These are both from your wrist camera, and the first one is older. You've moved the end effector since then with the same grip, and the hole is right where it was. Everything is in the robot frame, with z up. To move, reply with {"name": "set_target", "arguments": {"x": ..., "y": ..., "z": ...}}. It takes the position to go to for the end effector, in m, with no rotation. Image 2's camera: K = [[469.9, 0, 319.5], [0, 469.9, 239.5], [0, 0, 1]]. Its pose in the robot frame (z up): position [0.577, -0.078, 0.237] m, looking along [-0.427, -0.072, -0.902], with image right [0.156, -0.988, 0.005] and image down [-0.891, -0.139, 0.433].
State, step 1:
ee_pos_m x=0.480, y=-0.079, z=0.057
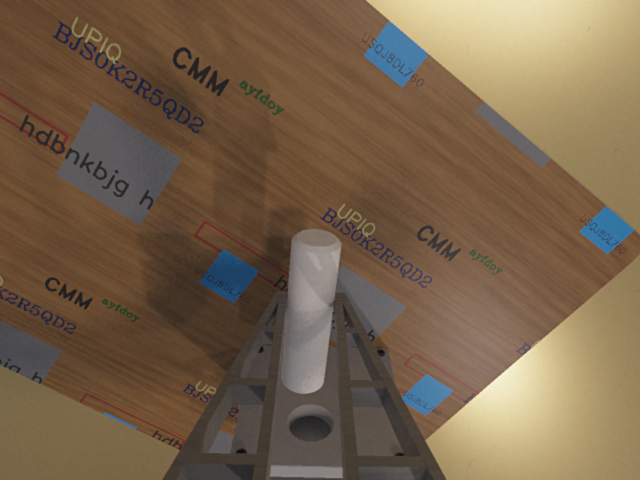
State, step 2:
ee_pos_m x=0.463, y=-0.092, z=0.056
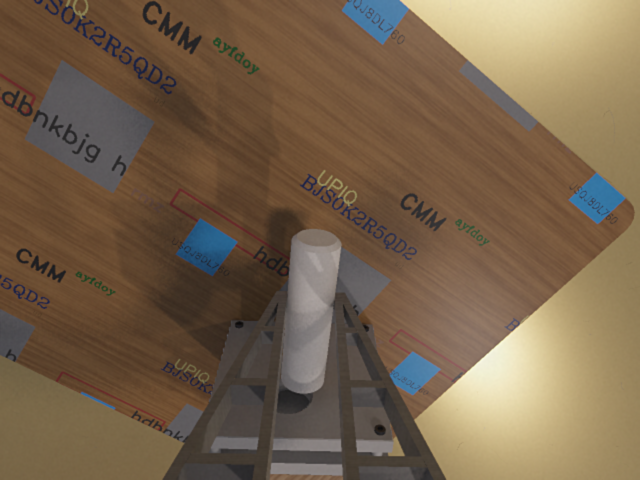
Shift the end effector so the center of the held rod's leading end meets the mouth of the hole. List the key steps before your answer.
Now at x=0.463, y=-0.092, z=0.056
Move by x=-0.008, y=0.006, z=0.002
x: 0.463 - 0.008 = 0.455
y: -0.092 + 0.006 = -0.086
z: 0.056 + 0.002 = 0.058
So: {"name": "set_target", "arguments": {"x": 0.455, "y": -0.086, "z": 0.058}}
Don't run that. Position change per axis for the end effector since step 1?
x=-0.017, y=-0.013, z=-0.001
